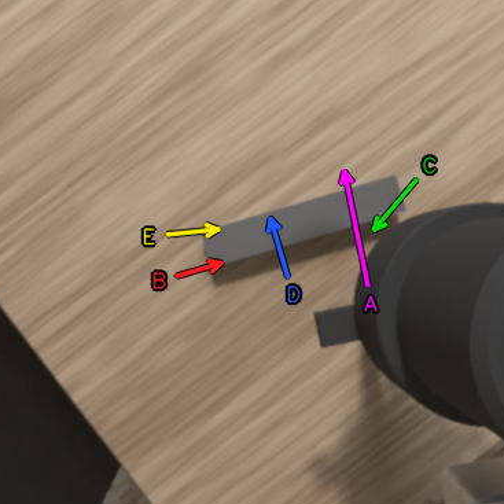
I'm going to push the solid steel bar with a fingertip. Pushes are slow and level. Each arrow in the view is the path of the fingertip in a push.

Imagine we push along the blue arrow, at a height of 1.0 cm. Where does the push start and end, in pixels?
From (287, 276) to (270, 219)

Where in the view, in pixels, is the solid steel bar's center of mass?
(301, 221)

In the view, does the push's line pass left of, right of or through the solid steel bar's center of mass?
Left of it

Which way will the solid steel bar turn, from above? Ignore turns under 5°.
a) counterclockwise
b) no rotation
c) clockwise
c
